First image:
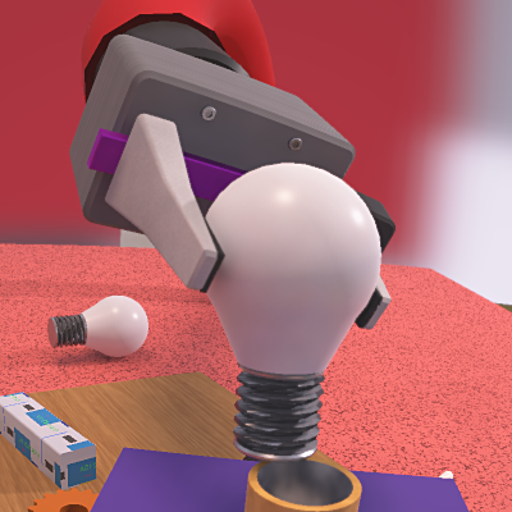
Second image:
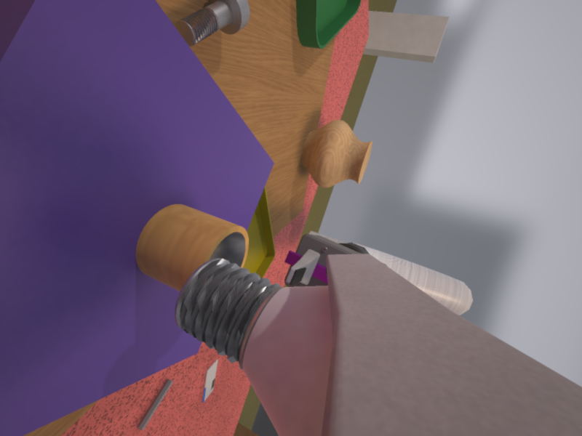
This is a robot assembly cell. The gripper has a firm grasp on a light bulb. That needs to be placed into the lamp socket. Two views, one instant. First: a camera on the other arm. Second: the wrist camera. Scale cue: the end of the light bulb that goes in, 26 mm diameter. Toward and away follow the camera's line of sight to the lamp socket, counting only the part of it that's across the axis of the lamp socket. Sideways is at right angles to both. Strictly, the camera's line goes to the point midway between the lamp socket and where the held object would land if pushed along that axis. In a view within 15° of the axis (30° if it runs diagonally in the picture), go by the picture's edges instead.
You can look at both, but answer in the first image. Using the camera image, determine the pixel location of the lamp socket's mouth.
x=305, y=481
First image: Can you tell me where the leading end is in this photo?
x=274, y=447
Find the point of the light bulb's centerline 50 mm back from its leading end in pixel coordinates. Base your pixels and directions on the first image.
x=287, y=279
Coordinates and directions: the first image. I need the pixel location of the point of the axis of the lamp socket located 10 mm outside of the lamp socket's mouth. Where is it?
x=309, y=449
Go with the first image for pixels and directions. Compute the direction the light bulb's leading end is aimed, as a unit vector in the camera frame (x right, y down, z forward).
[-0.04, 0.96, 0.28]
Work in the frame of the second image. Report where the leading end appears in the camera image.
x=203, y=292
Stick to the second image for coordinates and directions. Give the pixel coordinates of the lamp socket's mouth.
x=226, y=264
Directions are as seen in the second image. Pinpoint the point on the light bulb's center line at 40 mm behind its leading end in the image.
x=311, y=351
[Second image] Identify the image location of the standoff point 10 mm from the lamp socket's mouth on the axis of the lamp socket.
x=248, y=274
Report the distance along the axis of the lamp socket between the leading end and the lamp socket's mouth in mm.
3.0 mm
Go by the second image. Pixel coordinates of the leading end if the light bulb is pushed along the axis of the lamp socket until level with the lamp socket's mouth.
x=196, y=288
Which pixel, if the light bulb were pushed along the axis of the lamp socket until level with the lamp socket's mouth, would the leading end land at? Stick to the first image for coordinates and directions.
x=273, y=456
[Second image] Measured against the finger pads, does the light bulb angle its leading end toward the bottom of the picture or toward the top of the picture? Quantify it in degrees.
Up, 12°
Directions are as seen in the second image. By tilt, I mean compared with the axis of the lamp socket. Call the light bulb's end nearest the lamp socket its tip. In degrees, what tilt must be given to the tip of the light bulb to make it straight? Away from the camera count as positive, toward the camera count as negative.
-4°
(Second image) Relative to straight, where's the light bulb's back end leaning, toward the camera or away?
It's leaning toward the camera.
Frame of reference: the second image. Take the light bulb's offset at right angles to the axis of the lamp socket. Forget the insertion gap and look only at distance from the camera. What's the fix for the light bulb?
Move it away from the camera.
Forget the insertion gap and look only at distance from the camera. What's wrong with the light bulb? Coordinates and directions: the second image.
Too close to the camera.
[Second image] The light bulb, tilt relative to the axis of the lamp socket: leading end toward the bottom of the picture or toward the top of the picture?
Up
